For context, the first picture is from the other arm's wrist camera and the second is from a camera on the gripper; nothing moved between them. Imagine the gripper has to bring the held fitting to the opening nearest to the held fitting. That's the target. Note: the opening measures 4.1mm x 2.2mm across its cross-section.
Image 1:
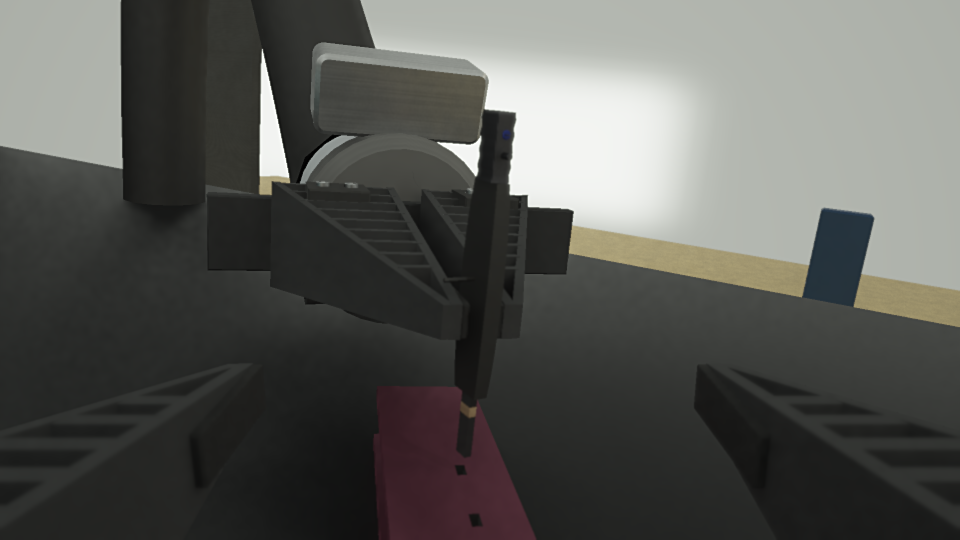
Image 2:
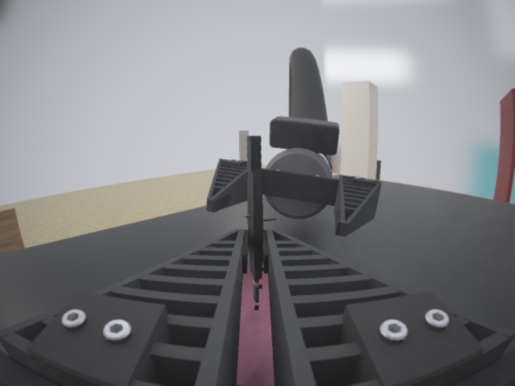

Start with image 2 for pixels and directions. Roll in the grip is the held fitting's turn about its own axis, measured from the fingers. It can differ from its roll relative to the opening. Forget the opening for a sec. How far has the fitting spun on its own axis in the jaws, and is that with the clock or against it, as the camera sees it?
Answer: 15 degrees against the clock
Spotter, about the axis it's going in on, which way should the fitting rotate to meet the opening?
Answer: Clockwise
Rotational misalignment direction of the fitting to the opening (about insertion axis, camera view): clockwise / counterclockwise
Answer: counterclockwise
